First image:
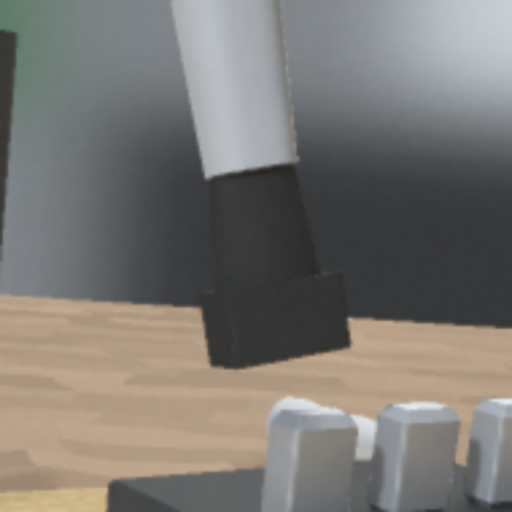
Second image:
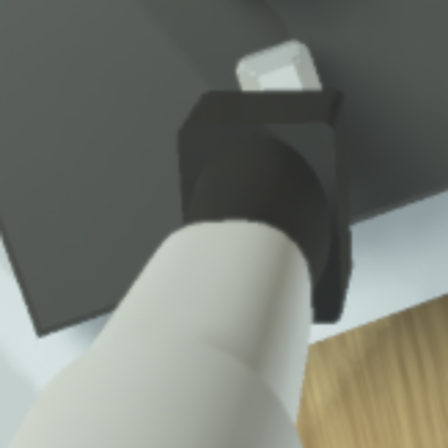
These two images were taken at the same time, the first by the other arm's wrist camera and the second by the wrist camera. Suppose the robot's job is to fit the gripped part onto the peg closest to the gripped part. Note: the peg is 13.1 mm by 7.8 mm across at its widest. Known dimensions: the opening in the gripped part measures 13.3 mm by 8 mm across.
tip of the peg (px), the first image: x=316, y=411
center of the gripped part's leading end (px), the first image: x=279, y=357
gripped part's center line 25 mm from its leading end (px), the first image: x=255, y=197
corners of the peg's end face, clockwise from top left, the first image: x=280, y=409, x=331, y=406, x=351, y=413, x=300, y=416
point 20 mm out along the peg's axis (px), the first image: x=330, y=285
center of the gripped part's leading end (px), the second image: x=277, y=184
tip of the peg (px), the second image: x=290, y=112
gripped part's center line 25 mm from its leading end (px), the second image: x=239, y=281
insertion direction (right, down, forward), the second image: [-0.14, -0.02, 0.99]
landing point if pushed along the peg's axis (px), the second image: x=275, y=176
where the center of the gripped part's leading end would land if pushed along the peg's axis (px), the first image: x=274, y=408
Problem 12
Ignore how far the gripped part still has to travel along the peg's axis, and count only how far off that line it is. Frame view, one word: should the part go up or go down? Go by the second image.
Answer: up
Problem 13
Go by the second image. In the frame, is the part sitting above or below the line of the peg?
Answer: Below
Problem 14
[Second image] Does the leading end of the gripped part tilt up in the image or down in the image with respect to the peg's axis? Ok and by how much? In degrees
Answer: 13° up
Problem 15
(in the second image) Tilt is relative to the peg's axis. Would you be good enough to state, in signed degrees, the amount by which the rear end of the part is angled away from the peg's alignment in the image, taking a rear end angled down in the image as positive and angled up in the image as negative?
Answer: +13°
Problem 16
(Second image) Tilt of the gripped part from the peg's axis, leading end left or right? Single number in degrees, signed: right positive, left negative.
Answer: 8
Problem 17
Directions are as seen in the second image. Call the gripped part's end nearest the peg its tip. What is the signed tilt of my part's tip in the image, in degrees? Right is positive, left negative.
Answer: 8°
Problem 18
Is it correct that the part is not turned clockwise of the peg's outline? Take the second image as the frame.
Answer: No
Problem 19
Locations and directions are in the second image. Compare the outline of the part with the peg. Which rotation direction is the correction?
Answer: Counterclockwise
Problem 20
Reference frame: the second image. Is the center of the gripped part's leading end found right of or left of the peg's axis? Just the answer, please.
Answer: left
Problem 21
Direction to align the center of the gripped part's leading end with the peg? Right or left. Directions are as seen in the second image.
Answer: right
